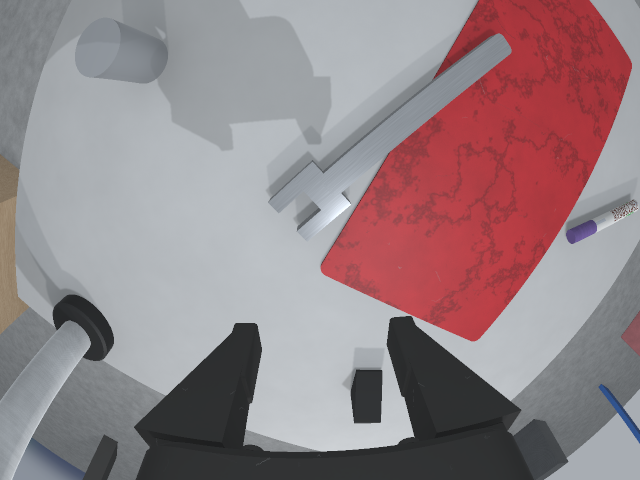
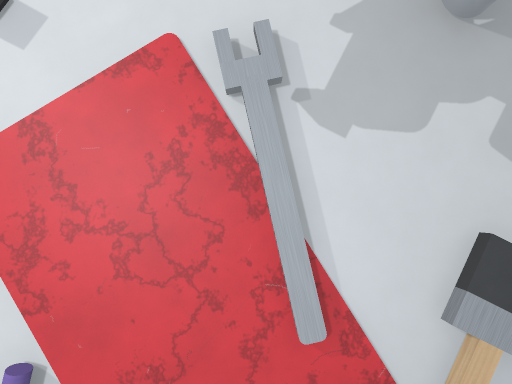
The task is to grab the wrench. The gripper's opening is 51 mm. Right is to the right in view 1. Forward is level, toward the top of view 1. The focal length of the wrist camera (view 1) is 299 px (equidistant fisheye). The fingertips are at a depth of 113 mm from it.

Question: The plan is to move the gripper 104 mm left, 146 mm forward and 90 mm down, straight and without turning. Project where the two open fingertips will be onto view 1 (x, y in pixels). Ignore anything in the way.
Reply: (124, 45) and (192, 26)

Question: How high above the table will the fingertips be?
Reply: 47 mm

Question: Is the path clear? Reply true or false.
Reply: false
